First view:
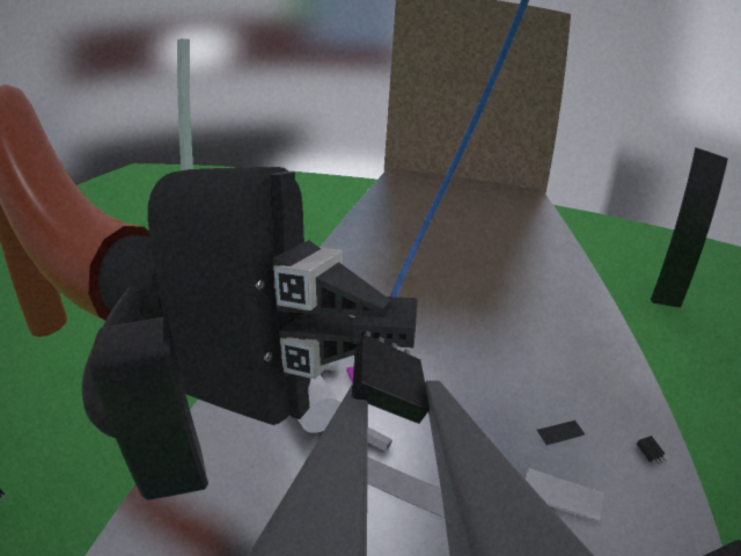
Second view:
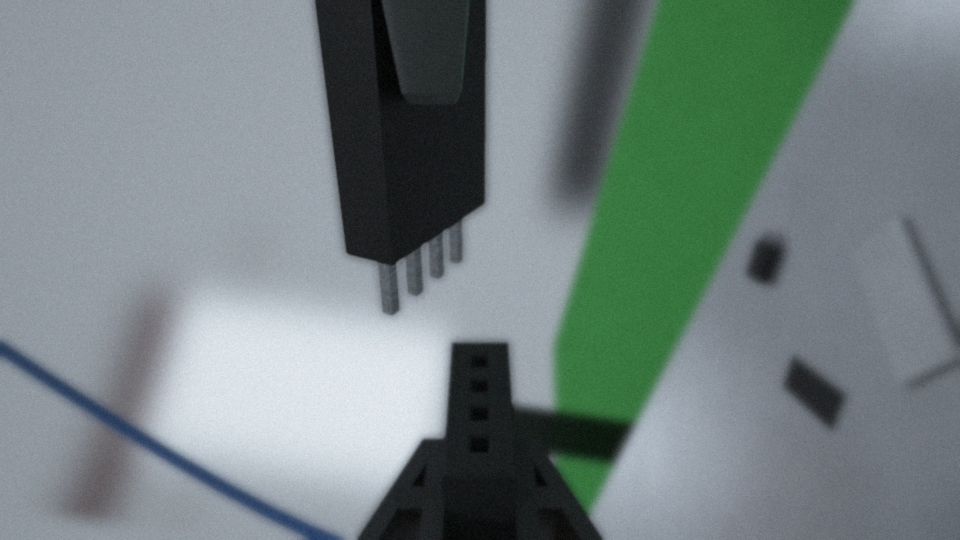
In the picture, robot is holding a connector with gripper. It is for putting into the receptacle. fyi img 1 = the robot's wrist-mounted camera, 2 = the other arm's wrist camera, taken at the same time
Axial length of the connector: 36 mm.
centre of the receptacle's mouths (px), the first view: (383, 336)
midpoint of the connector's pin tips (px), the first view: (387, 342)
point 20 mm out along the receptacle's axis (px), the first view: (376, 362)
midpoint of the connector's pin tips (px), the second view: (426, 284)
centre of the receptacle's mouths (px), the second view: (480, 398)
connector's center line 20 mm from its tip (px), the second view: (418, 124)
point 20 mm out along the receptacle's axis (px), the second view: (480, 282)
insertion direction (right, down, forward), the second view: [0.00, 0.83, 0.56]
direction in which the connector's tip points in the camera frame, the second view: [0.00, 0.90, 0.44]
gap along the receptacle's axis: 17 mm
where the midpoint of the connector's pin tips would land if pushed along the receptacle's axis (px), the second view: (433, 380)
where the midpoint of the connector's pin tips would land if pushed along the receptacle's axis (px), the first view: (391, 321)
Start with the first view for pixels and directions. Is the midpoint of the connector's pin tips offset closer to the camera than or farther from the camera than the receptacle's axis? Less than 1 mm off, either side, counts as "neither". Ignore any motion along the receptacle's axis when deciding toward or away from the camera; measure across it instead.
closer
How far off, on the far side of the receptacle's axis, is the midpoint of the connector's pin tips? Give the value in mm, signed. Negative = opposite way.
-7
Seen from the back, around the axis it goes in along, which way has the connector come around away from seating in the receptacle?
Clockwise
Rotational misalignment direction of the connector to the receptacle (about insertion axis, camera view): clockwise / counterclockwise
clockwise
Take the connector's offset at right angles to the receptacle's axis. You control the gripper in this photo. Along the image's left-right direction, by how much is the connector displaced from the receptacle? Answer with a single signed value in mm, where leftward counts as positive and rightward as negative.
-2 mm
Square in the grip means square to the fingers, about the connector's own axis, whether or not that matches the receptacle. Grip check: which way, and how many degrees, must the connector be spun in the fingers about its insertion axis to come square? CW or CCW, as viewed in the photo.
CCW 27°
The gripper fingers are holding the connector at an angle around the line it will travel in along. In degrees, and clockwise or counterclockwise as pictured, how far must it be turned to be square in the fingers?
27 degrees, counterclockwise
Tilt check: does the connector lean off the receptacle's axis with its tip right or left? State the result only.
left
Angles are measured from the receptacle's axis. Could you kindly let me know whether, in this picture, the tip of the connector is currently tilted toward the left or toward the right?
The tip is tilted toward the left.
